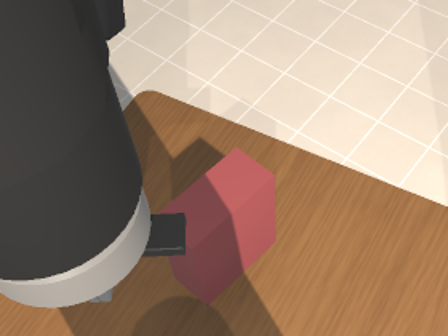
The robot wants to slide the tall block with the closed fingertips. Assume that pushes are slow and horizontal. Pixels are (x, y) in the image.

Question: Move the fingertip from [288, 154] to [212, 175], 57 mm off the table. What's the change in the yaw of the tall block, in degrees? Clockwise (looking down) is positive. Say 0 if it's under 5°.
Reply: -33
